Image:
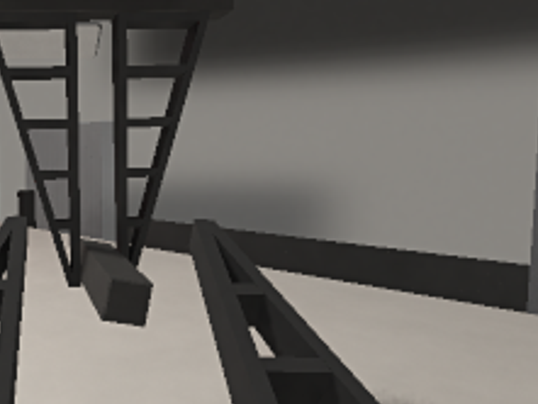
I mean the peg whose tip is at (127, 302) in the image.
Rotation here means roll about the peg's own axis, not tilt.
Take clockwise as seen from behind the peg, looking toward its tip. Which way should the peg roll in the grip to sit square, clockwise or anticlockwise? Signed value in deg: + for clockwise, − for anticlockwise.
12
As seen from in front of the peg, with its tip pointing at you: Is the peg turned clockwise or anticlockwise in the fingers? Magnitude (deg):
12° clockwise
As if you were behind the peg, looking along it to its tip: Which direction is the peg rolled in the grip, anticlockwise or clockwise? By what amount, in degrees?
12° anticlockwise
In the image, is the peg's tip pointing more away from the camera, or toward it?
Toward
